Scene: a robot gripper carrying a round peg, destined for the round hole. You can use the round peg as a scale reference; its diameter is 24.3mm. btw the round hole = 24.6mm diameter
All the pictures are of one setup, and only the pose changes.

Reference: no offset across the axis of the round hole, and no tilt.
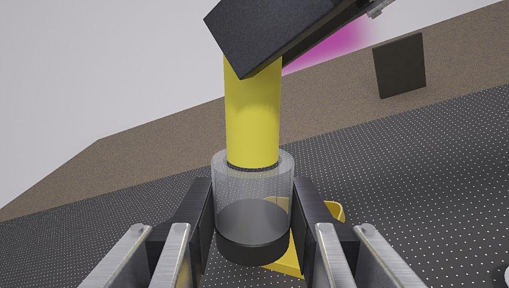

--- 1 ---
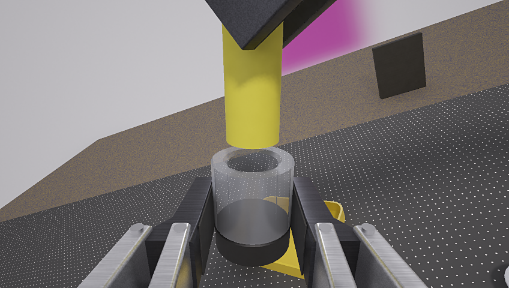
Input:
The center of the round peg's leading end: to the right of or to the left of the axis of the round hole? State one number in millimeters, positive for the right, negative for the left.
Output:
0.0
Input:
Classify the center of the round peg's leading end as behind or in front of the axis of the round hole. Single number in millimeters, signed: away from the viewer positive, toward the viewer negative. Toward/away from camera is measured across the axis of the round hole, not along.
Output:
0.0
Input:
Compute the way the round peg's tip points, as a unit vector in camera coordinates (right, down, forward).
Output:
[0.00, 0.94, 0.35]

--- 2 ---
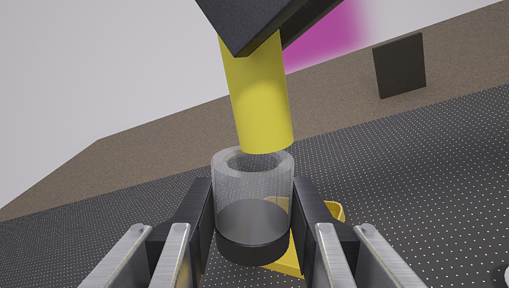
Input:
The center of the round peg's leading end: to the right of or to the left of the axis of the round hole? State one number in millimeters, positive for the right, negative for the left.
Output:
6.6
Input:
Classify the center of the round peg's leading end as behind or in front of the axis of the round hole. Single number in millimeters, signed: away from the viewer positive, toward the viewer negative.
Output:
-2.5
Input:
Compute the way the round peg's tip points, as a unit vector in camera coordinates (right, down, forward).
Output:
[0.18, 0.93, 0.33]

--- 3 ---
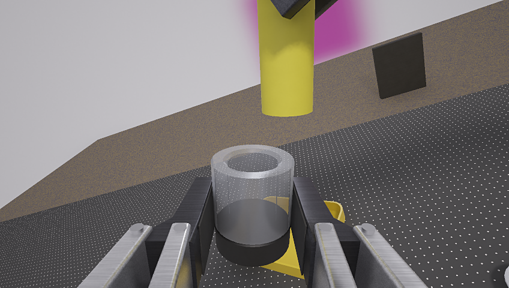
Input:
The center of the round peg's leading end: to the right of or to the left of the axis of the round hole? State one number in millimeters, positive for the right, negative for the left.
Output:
15.9
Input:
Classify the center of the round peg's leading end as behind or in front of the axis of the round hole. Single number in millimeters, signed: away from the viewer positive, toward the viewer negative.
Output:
11.2
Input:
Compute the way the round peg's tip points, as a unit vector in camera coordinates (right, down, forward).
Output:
[0.06, 0.94, 0.33]

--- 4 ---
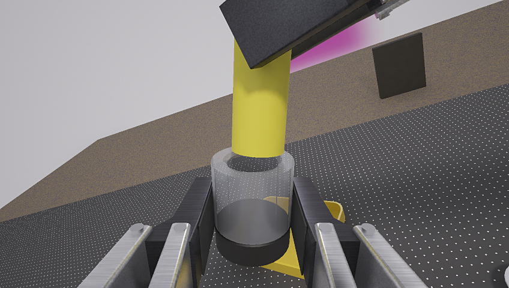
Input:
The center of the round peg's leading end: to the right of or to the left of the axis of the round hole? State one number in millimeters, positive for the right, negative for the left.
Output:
2.4
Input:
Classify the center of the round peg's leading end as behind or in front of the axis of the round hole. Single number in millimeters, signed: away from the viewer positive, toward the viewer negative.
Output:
-1.1
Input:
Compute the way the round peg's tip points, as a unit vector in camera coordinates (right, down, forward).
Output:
[-0.04, 0.97, 0.24]

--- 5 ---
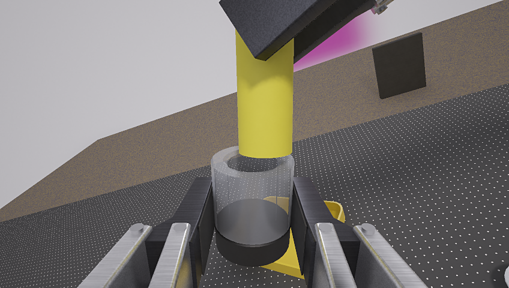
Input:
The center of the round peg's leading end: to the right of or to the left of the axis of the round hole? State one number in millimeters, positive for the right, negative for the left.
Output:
5.9
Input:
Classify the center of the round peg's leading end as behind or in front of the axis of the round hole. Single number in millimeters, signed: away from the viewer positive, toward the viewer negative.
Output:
-2.8
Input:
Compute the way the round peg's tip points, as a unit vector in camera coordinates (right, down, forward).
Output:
[0.02, 0.98, 0.21]
